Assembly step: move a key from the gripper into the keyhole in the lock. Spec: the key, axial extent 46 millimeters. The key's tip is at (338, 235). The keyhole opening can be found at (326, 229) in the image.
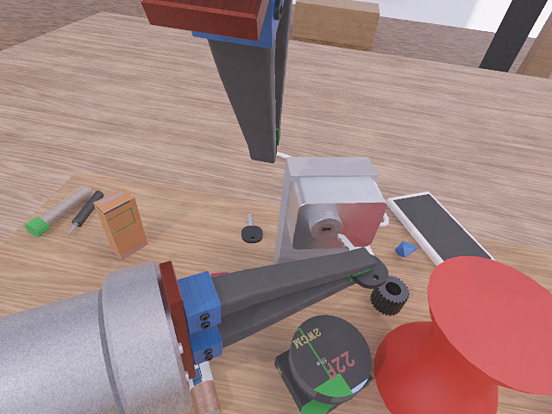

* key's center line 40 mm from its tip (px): (373, 277)
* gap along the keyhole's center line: 6 mm
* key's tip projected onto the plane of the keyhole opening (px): (336, 229)
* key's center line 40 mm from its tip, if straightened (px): (354, 282)

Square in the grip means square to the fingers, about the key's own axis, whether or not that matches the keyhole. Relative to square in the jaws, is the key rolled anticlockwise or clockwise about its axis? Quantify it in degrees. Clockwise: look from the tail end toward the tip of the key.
Unclear from this view: somewhere between 13.0° clockwise and 31.0° anticlockwise. A closer look or another angle would help.

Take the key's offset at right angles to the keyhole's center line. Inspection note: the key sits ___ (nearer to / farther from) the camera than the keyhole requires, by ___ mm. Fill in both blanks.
Farther from, 3 mm

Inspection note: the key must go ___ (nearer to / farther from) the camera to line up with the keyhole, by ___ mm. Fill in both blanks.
Nearer to, 3 mm

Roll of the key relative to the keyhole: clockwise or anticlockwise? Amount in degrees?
Hard to tell from this view: somewhere between 32.0° clockwise and 12.0° anticlockwise. A closer look or another angle would help.

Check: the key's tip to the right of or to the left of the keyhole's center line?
right

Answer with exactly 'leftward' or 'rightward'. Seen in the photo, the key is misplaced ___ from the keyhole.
rightward

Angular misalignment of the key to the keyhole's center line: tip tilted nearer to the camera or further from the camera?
nearer

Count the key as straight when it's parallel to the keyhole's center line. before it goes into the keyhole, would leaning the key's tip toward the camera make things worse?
yes

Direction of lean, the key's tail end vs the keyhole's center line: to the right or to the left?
right

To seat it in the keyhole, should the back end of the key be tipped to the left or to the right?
left
